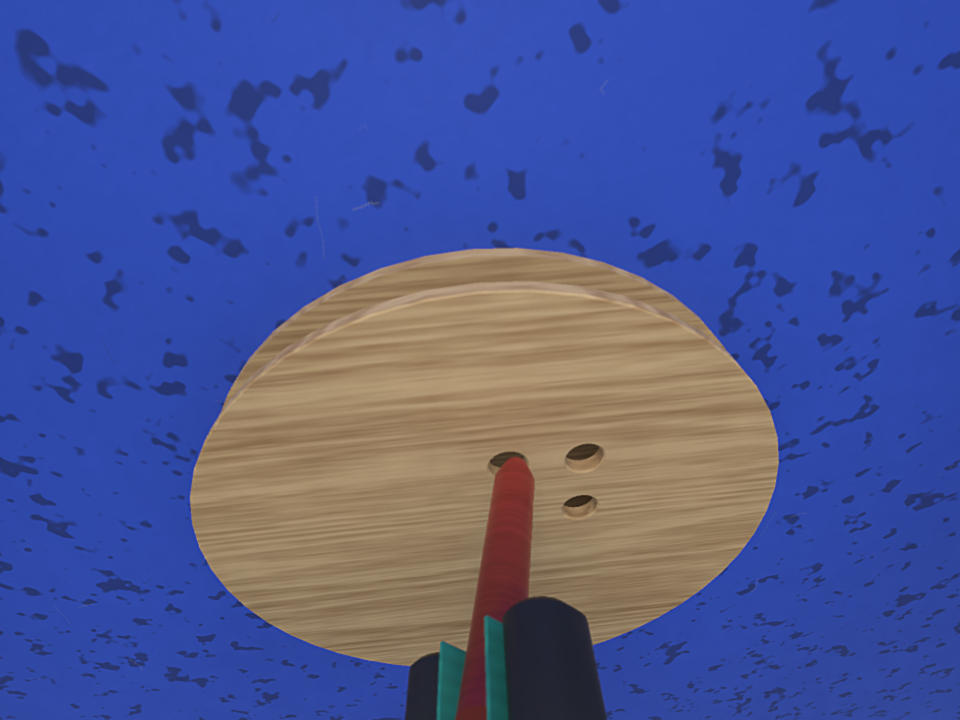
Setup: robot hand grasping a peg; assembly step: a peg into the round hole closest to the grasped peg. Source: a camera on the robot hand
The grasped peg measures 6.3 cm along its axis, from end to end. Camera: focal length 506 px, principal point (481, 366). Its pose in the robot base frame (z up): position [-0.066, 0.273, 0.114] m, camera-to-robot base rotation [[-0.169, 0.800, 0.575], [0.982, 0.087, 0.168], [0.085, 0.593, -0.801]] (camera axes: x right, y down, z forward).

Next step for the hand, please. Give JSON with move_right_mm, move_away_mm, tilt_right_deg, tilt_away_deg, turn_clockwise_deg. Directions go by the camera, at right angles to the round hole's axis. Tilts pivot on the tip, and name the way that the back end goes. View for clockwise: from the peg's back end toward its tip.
{"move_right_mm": -2.1, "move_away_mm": 2.8, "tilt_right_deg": 10, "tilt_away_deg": 12, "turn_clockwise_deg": 0}
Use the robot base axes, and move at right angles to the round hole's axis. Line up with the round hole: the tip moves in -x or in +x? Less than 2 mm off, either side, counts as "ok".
+x
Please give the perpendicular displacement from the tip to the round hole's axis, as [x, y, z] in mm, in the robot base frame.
[3.3, -1.1, 0.0]
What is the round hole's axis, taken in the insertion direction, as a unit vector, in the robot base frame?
[0.00, 0.00, -1.00]
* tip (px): (516, 466)
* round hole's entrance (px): (508, 466)
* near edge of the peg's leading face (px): (514, 457)
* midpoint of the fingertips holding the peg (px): (494, 643)
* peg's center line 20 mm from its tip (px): (510, 521)
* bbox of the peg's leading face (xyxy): [504, 457, 527, 475]
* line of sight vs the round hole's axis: 48.3°
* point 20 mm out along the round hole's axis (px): (518, 530)
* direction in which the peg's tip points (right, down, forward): [0.13, -0.44, 0.89]
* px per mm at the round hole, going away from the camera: 2.5
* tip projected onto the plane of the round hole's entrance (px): (514, 458)
